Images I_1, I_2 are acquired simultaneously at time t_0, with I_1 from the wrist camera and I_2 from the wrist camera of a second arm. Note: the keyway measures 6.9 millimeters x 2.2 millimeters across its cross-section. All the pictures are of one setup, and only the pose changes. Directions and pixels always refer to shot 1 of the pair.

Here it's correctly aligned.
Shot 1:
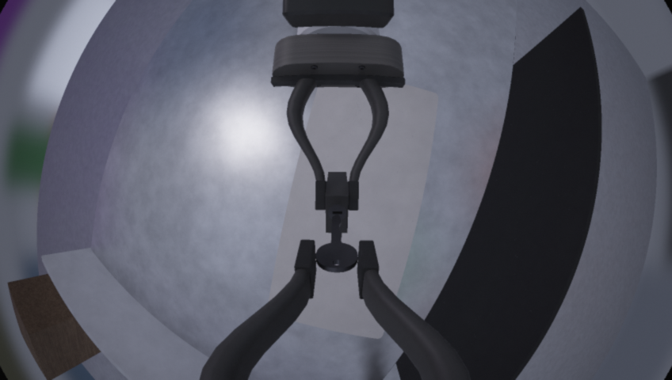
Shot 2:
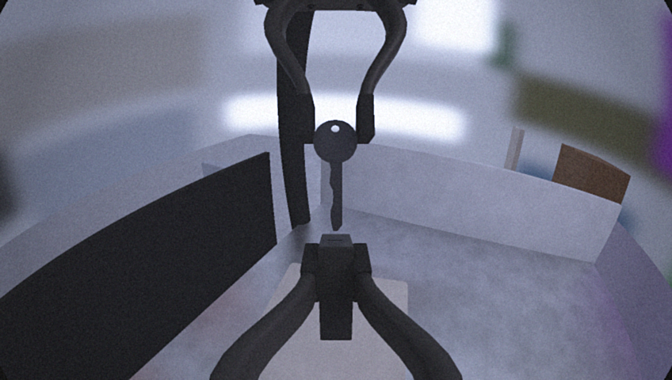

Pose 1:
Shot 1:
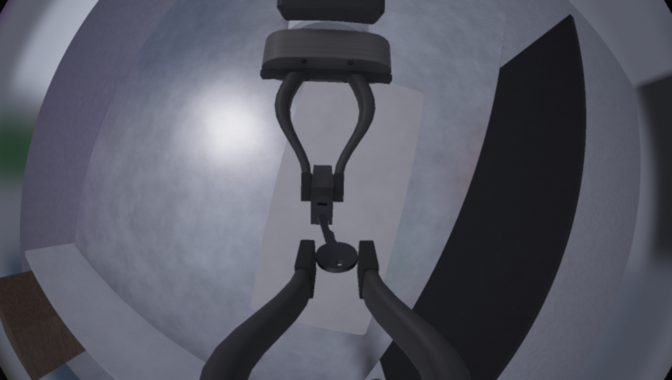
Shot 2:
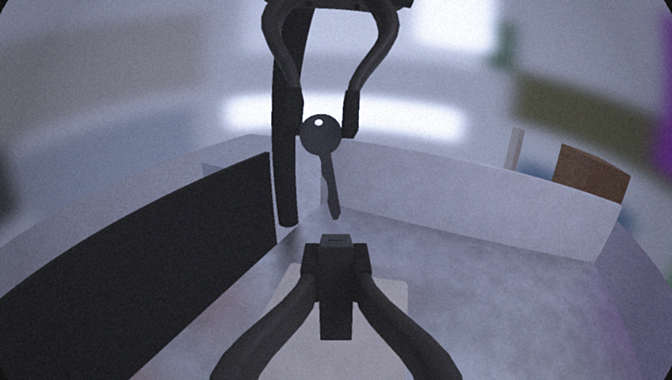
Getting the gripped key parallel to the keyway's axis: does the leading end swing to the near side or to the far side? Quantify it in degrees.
1 degree to the far side
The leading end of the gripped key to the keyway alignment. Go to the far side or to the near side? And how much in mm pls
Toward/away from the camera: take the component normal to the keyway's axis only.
3.0 mm to the near side
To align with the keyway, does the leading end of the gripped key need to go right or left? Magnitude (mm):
0.0 mm
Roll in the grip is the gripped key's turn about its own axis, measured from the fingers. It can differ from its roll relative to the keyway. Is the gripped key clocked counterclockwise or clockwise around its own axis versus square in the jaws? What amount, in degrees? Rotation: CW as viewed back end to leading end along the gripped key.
0 degrees
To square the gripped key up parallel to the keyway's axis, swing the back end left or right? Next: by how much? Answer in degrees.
10 degrees left
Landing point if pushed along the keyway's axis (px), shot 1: (322, 208)
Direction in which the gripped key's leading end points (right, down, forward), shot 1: [-0.22, -0.40, 0.89]
